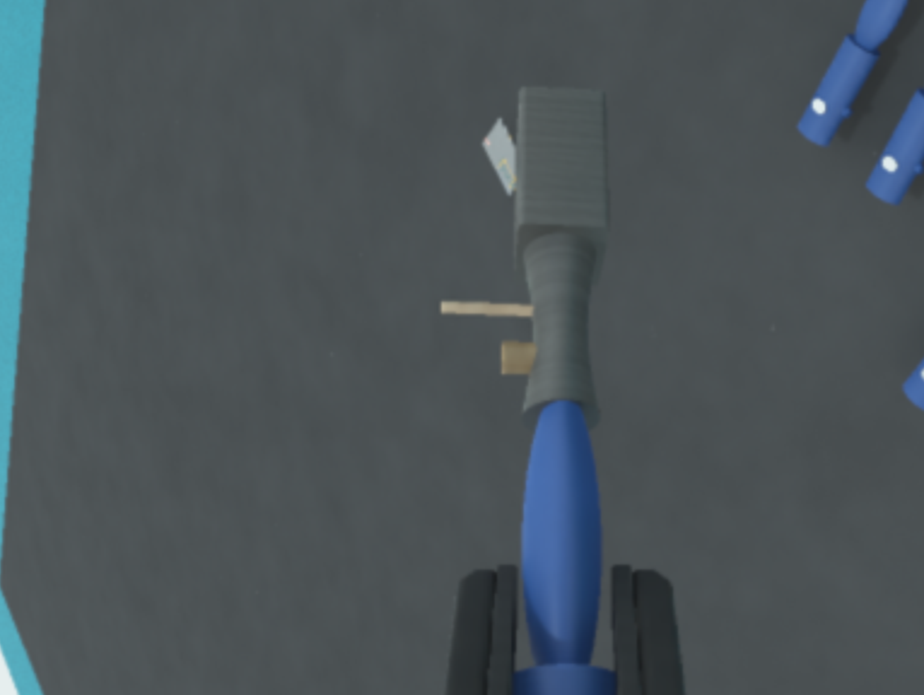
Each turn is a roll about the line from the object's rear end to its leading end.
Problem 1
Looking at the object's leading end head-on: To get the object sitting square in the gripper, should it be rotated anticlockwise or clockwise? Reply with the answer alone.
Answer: clockwise
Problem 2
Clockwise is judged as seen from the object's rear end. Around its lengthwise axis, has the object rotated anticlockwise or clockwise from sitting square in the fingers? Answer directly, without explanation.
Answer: clockwise
